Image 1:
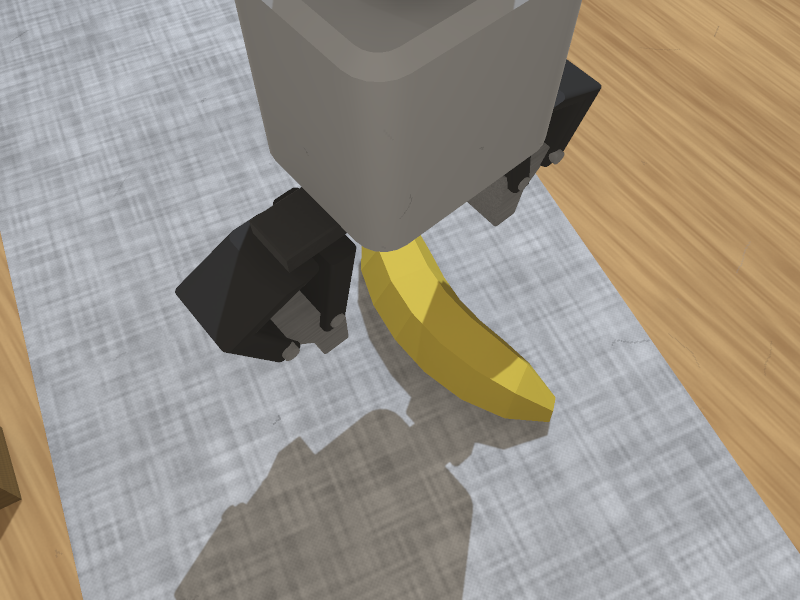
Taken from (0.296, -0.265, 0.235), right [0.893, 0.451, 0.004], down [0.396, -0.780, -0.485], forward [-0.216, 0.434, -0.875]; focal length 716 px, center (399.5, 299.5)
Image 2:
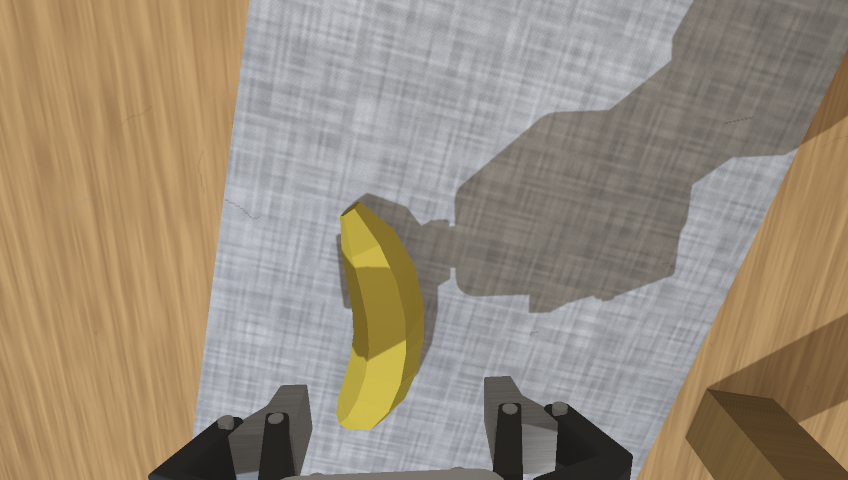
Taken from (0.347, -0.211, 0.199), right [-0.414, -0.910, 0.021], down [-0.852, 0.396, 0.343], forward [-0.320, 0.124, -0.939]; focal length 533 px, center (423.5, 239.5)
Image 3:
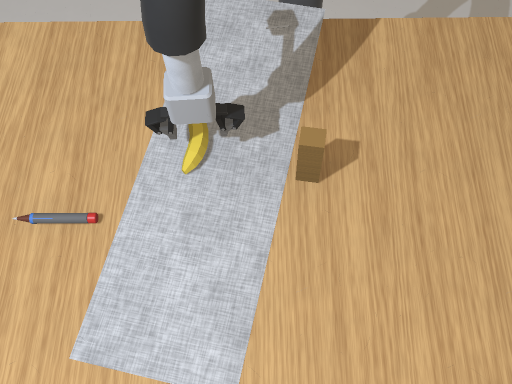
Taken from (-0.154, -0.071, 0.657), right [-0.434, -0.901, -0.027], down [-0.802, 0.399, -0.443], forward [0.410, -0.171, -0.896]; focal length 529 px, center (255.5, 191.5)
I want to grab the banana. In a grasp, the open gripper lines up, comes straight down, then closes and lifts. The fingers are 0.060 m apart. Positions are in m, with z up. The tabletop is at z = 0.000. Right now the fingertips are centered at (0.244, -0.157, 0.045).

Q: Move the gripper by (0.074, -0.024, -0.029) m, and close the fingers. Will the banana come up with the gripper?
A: No.

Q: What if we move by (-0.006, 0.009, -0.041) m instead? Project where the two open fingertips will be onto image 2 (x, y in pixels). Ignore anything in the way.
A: (315, 362) and (457, 356)

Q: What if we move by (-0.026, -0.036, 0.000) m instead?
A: (436, 427) and (606, 420)

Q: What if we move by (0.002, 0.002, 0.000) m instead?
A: (302, 404) and (476, 397)

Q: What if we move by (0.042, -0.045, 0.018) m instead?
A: (369, 276) and (585, 268)

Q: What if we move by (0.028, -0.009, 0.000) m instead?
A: (292, 333) and (476, 326)

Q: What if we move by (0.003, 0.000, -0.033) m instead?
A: (320, 349) and (470, 343)

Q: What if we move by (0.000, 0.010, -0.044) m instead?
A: (306, 350) and (448, 344)
